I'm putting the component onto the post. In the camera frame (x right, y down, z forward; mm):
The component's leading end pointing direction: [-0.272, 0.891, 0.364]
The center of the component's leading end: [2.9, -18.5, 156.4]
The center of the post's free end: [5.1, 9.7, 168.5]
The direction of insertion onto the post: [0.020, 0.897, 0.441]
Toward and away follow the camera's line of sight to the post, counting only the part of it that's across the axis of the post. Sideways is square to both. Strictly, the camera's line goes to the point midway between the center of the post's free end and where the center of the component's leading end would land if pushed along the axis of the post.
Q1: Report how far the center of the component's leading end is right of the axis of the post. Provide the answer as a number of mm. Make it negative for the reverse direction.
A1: -1.6

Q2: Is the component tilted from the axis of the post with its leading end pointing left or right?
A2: Left

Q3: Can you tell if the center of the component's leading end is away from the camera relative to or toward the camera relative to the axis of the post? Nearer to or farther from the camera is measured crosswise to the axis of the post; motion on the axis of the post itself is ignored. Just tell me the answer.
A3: Away

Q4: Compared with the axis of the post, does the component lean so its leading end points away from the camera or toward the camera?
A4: Toward
